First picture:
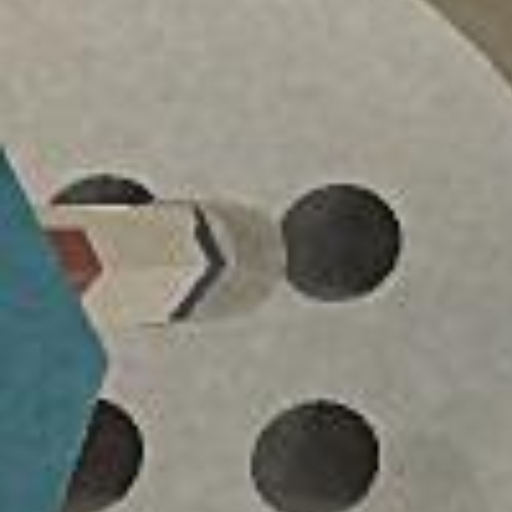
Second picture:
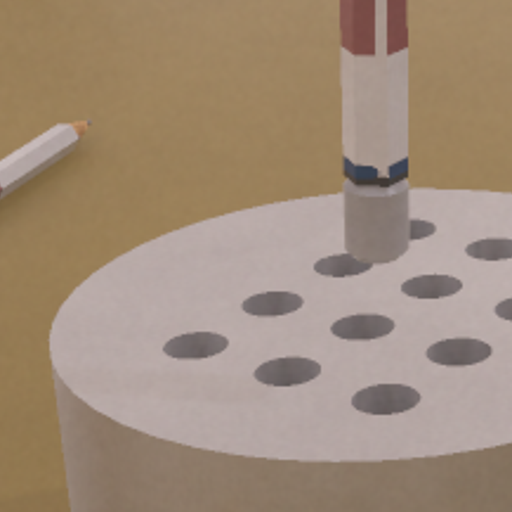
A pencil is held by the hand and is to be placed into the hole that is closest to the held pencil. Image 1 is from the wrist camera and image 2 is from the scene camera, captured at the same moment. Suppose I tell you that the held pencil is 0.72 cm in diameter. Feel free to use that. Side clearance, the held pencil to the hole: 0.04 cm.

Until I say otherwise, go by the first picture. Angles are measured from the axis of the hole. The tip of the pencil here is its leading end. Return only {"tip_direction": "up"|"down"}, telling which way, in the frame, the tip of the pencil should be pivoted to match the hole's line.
{"tip_direction": "up"}
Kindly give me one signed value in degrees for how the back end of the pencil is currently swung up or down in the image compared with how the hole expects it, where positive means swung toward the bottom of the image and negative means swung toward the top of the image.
-3°
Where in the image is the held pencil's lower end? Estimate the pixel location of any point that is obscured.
(227, 260)
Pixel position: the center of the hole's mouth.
(338, 243)
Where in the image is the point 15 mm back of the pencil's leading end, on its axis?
(110, 264)
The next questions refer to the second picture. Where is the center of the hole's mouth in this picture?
(385, 399)
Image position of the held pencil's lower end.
(377, 254)
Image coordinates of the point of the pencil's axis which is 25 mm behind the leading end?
(374, 39)
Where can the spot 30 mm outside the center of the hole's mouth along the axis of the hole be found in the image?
(370, 151)
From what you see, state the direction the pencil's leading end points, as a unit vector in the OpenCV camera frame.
[0.00, 0.92, 0.39]
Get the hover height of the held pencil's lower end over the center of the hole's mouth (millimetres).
17.8 mm
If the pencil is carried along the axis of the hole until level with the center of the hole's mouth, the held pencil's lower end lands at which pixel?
(386, 398)
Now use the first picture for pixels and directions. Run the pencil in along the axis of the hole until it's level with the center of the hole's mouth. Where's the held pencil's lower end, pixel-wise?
(337, 242)
